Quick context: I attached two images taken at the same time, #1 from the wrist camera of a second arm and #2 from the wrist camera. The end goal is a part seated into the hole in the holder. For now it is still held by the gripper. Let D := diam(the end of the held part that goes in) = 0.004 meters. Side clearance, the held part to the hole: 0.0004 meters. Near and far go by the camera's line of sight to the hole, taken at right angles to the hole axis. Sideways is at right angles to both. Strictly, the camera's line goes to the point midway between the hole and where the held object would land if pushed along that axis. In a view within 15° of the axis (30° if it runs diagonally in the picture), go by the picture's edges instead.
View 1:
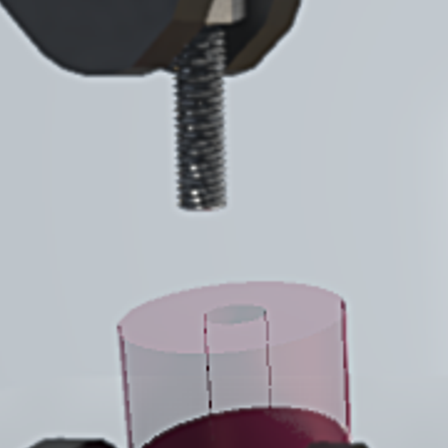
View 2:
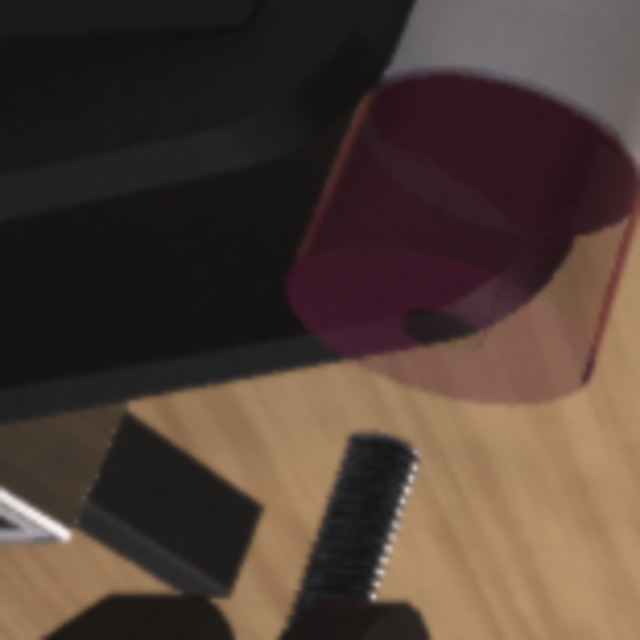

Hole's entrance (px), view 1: (235, 314)
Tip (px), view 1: (202, 205)
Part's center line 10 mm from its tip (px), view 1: (199, 83)
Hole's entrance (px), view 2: (441, 331)
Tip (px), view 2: (386, 445)
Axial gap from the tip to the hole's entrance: 9 mm
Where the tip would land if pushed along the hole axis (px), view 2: (436, 304)
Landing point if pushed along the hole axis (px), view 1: (208, 307)
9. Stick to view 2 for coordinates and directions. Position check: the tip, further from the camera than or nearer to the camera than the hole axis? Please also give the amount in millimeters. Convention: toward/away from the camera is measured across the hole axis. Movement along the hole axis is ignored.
3 mm nearer
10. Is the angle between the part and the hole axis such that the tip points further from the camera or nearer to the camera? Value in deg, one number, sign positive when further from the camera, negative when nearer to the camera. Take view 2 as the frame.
-3
